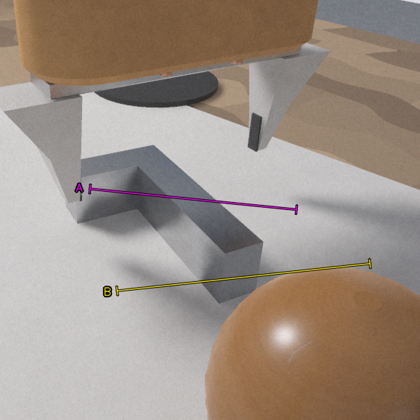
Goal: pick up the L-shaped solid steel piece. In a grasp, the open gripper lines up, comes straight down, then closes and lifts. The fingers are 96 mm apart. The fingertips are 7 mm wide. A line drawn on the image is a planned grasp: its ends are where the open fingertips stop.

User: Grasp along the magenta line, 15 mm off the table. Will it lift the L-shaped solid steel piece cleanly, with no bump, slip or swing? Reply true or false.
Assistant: false
